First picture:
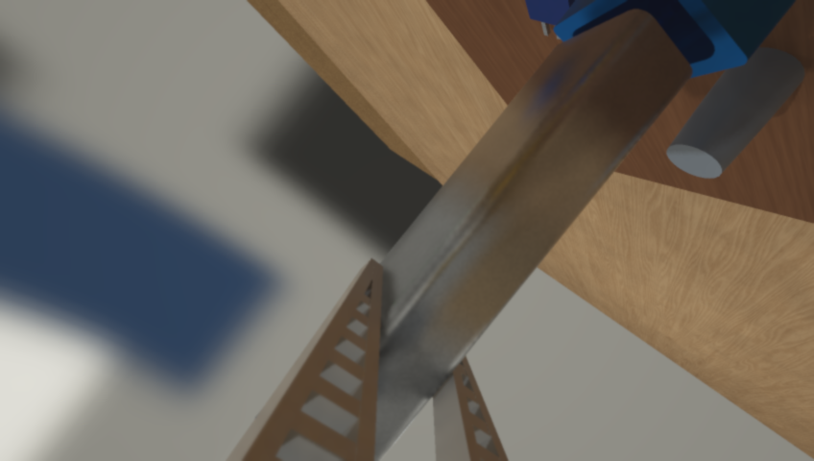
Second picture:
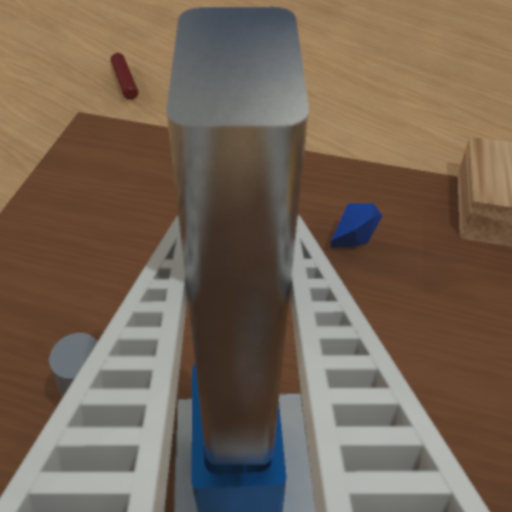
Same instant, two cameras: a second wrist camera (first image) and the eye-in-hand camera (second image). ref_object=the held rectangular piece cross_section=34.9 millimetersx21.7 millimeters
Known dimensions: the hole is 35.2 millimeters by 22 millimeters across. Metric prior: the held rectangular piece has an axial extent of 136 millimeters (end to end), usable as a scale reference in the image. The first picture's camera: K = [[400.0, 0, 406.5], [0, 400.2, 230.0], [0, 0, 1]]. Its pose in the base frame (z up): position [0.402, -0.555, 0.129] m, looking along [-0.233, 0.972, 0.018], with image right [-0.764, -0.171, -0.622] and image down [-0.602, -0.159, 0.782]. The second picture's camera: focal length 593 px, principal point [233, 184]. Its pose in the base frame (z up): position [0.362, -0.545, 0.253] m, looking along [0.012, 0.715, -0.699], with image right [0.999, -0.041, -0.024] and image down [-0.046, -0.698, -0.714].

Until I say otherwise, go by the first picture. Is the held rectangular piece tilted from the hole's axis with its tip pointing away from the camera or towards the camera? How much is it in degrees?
away, 1°

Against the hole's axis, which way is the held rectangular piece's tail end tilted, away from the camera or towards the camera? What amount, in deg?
towards, 1°

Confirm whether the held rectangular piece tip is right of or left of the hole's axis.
left

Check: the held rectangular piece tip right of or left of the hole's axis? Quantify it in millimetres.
left, 1.0 mm

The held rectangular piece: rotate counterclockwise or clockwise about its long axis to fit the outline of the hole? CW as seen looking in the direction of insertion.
counterclockwise

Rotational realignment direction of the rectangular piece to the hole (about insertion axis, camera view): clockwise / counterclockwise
counterclockwise

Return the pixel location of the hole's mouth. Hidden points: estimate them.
[634, 43]

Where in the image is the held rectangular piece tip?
[614, 60]

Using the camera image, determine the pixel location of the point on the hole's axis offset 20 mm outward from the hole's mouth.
[585, 104]

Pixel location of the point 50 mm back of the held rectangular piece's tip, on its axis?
[493, 211]

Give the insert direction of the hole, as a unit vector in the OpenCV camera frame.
[0.62, -0.78, -0.02]

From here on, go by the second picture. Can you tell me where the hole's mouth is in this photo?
[236, 418]

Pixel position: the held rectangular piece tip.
[239, 409]

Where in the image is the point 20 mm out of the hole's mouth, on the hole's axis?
[234, 391]

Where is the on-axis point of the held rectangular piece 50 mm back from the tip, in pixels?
[238, 329]

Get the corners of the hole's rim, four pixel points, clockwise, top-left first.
[203, 372], [264, 369], [273, 471], [204, 474]

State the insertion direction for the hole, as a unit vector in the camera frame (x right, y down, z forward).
[0.02, 0.71, 0.70]

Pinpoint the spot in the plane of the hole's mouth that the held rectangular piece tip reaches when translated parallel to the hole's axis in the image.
[239, 418]

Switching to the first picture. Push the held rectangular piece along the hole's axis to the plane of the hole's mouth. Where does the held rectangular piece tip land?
[631, 40]

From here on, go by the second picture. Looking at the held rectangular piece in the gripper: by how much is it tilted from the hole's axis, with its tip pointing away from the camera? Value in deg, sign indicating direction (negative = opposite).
1
